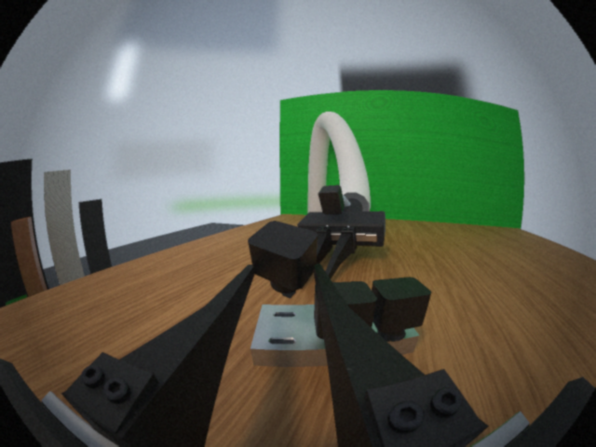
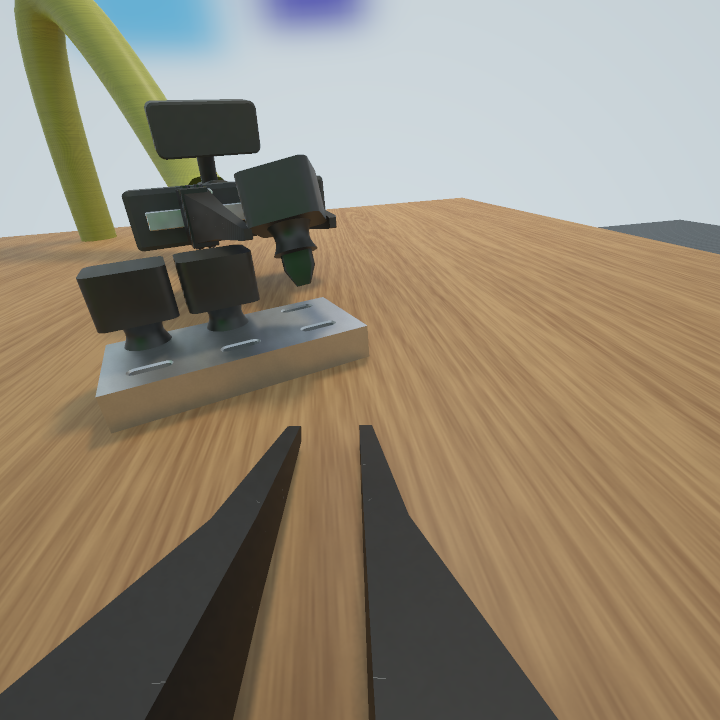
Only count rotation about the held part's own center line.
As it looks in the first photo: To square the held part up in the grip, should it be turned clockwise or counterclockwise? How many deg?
counterclockwise, 29.0 degrees

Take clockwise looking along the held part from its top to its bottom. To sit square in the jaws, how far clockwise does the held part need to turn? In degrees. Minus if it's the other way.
-29.0

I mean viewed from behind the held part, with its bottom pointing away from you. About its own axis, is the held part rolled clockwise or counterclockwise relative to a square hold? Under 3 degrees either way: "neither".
clockwise

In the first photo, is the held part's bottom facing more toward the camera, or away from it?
away

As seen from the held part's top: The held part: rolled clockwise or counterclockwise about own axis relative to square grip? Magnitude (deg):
clockwise, 29.0 degrees
